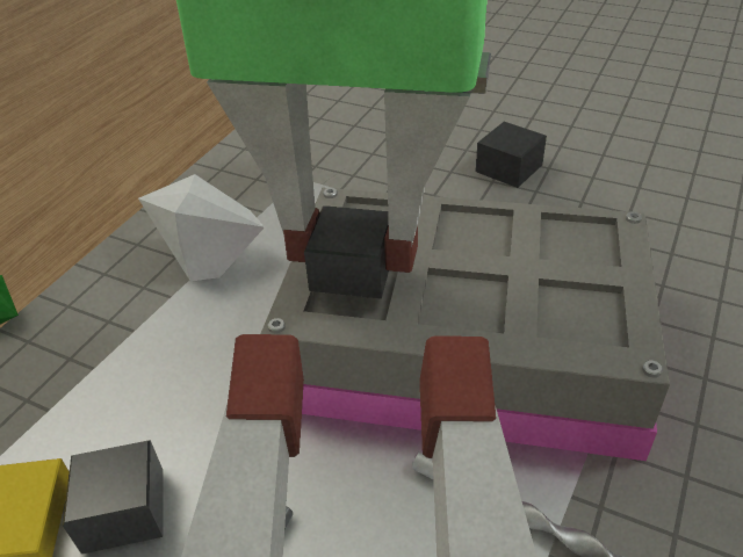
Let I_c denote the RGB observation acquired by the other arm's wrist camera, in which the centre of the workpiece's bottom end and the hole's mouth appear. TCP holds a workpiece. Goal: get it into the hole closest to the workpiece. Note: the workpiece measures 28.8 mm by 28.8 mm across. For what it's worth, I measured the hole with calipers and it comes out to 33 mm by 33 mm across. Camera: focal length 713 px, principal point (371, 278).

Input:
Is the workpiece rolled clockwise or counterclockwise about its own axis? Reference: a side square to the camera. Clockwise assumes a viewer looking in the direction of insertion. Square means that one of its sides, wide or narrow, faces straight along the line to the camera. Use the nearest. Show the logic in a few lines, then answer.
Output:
Across its leading end, its midline runs from (320, 268) to (386, 275)
Square to the camera, that would run from (319, 274) to (386, 269)
So it's rolled about 15° clockwise
=> clockwise
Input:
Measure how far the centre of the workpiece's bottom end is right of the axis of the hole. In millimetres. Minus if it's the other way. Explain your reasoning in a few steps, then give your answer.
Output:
Leading end at (352, 272), hole at (352, 287)
Gap along the axis ≈ 6.5 mm
Pushed straight in, it lands at (353, 283)
Its miss has a component of 1.1 px right
Scale that way ≈ 2.46 px/mm
Offset = 1.1 / 2.46 = 0.4 mm
=> 0.4
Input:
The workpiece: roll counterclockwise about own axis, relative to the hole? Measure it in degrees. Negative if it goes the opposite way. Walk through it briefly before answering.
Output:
Across its leading end, its midline runs from (320, 268) to (386, 275)
Matched to the hole, that would run from (320, 268) to (386, 275)
So it's rolled about 0°
=> 0
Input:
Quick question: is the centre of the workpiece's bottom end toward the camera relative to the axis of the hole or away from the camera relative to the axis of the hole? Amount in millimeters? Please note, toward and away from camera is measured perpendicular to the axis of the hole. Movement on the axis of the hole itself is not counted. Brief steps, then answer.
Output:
Leading end at (352, 272), hole at (352, 287)
Gap along the axis ≈ 6.5 mm
Pushed straight in, it lands at (353, 283)
Its miss has a component of 3.4 px away from the camera
Scale that way ≈ 1.66 px/mm
Offset = 3.4 / 1.66 = 2.0 mm
=> 2.0 mm away
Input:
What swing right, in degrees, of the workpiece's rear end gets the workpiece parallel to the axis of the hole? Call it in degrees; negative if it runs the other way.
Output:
0
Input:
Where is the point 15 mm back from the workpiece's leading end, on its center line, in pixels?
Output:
(350, 243)
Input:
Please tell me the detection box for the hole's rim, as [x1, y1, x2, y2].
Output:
[303, 257, 399, 320]
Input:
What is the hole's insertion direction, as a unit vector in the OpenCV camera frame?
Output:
[0.04, 0.74, 0.67]
